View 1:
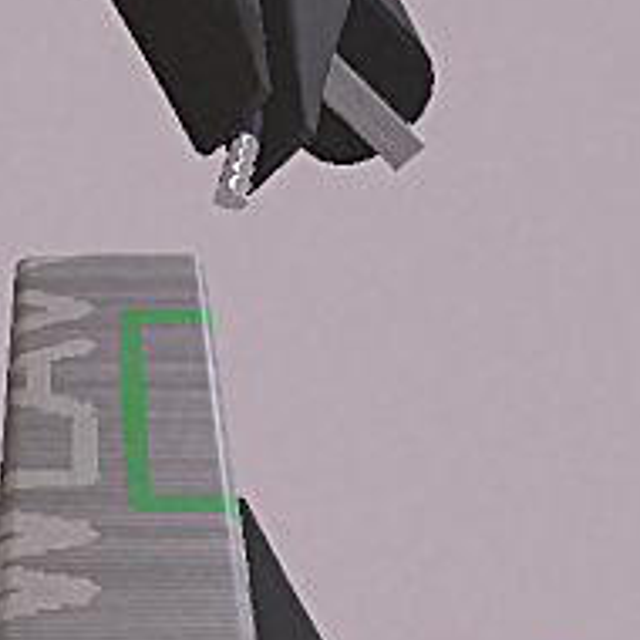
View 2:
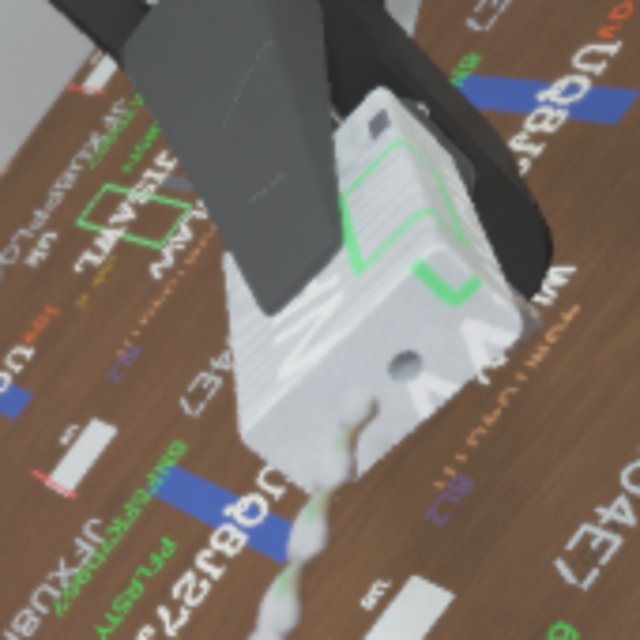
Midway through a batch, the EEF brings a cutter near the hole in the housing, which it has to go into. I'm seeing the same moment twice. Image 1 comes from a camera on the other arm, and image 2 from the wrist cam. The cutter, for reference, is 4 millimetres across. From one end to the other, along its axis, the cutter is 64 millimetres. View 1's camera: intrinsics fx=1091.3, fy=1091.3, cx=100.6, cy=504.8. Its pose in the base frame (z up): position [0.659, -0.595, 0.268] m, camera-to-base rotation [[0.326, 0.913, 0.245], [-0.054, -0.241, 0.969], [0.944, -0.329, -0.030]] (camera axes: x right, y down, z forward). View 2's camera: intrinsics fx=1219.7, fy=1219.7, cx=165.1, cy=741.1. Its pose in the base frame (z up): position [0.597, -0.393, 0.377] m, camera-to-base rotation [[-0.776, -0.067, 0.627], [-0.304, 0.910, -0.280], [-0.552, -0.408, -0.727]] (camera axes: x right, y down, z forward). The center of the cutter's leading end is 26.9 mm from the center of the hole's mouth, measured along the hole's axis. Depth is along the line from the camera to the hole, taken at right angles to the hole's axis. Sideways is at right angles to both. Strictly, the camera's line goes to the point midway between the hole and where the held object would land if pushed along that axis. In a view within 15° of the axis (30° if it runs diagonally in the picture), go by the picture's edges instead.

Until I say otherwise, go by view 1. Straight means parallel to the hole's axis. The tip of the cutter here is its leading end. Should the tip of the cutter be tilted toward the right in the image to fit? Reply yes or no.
yes
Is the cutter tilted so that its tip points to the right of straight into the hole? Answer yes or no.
no
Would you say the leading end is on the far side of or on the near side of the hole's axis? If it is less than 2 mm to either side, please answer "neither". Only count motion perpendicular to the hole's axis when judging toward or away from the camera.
neither
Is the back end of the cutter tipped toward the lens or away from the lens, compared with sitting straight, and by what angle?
Away from the lens, 19°
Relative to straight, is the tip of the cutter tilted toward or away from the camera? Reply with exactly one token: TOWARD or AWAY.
TOWARD
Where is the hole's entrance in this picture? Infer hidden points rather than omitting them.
[101, 368]
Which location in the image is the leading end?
[230, 201]
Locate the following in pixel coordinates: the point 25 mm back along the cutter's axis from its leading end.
[240, 161]
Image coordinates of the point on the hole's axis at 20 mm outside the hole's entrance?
[99, 254]
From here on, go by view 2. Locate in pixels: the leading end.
[365, 397]
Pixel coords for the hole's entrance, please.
[406, 367]
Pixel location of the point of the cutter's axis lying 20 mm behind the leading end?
[316, 526]
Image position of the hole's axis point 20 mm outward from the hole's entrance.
[431, 457]
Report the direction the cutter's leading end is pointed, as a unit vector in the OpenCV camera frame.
[0.32, -0.76, 0.56]
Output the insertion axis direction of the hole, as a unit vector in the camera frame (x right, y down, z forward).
[-0.01, -0.72, 0.69]
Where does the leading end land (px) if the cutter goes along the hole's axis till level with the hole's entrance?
[338, 277]
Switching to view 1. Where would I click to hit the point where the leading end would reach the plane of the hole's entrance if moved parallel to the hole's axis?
[256, 346]
